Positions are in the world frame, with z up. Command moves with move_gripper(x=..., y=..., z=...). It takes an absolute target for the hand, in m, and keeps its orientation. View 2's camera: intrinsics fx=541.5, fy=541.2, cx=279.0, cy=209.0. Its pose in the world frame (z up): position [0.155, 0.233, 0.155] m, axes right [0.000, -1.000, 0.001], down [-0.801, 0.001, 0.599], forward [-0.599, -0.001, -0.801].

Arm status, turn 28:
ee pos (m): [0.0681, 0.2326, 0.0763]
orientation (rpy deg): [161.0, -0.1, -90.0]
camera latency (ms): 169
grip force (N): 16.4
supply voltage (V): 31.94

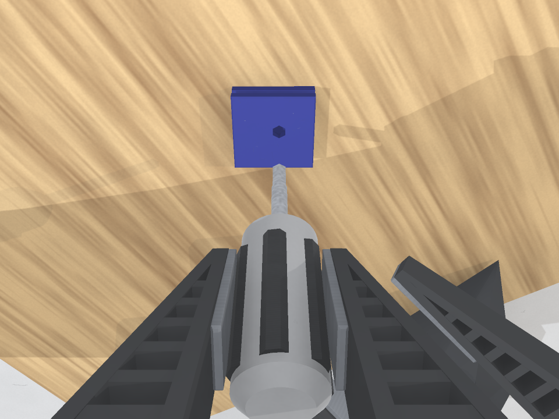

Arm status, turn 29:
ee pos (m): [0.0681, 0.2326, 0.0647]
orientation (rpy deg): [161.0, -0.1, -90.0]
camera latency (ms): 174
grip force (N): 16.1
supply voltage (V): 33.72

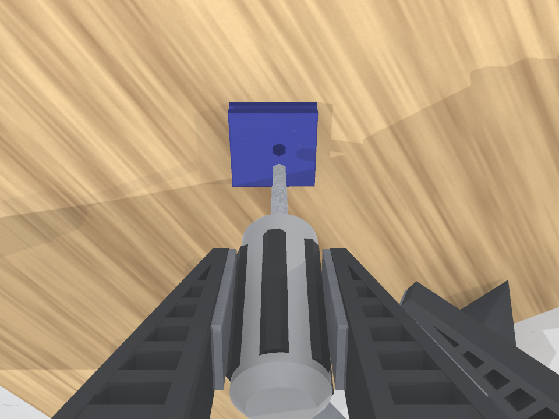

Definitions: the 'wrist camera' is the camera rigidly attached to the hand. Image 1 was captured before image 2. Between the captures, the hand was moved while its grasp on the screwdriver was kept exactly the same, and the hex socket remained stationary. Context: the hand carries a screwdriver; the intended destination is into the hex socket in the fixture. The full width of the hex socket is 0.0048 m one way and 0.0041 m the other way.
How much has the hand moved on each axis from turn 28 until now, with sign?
[0.0000, 0.0000, -0.0116]
